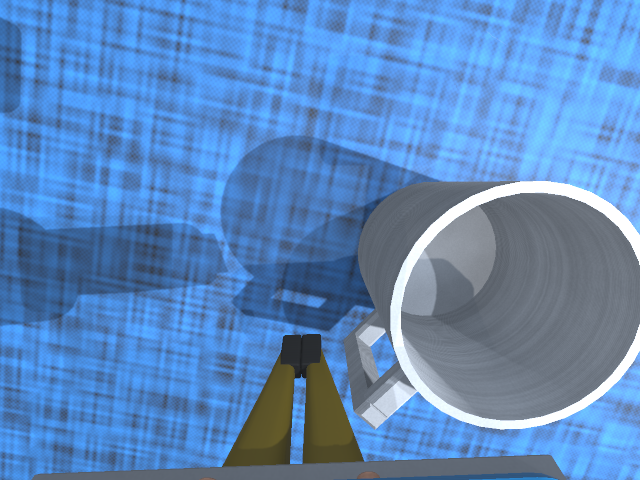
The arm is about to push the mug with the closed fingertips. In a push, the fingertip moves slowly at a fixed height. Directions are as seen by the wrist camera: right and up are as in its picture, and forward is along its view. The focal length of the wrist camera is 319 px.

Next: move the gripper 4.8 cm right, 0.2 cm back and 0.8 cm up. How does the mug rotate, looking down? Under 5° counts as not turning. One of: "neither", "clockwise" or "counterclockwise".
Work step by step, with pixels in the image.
The push goes from (302, 340) to (429, 321).
In the image, it goes mostly right.
The center of mass is at (445, 278). Projected to the push's height, it's at (486, 309).
The push's line passes through the center of mass.
Pushing right, through the center of mass, slides it with almost no turn.
Answer: neither

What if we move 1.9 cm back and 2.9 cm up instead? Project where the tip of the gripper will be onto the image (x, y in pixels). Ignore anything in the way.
(299, 269)

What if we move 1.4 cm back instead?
(300, 354)
